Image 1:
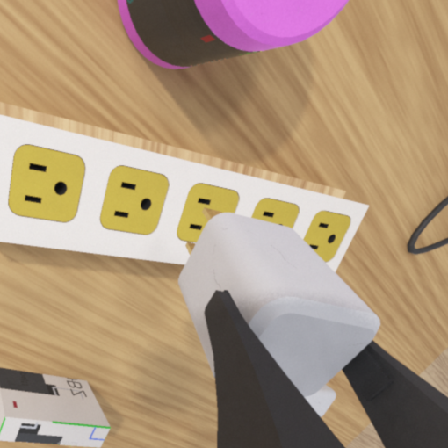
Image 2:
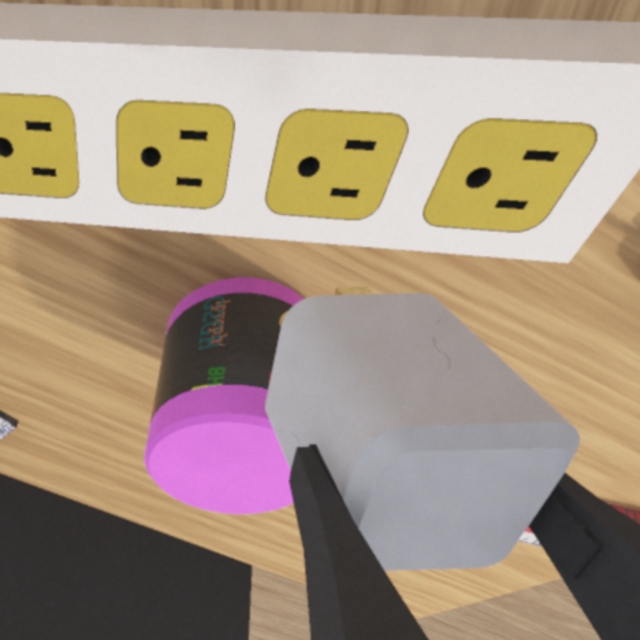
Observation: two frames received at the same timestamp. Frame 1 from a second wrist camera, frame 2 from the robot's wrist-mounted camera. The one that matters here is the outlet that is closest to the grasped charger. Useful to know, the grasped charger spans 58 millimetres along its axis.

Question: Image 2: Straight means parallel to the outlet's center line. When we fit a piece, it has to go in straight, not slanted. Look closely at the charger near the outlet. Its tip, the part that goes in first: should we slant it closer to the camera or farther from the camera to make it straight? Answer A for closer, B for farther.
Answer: A
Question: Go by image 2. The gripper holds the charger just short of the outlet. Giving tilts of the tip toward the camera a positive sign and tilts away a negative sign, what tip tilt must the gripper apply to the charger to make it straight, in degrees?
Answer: +12°
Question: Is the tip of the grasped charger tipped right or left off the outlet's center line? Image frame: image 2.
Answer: left
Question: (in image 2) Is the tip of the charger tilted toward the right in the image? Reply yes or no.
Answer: no
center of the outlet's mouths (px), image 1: (134, 202)
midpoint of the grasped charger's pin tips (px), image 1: (216, 231)
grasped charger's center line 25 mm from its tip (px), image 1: (242, 274)
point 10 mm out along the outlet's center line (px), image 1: (144, 206)
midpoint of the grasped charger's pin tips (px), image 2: (318, 318)
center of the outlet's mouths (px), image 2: (331, 168)
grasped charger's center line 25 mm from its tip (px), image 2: (361, 383)
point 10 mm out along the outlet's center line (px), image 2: (333, 190)
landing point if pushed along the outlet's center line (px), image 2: (314, 172)
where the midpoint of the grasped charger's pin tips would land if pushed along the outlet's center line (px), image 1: (143, 200)
